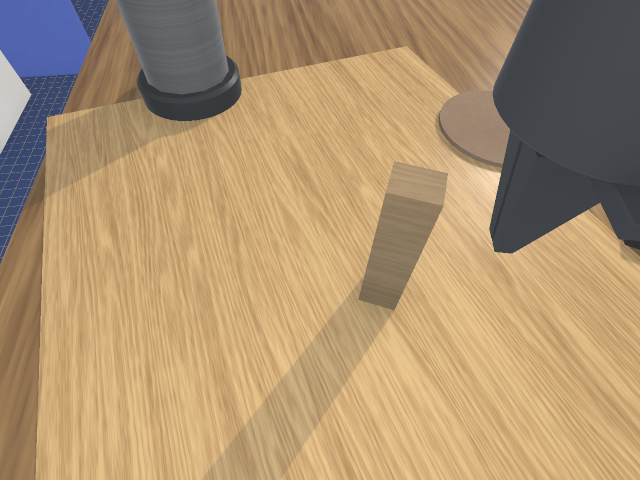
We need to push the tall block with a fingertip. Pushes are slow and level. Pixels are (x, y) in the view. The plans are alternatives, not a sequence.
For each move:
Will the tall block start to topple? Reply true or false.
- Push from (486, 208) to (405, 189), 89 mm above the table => true
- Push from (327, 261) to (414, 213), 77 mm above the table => true
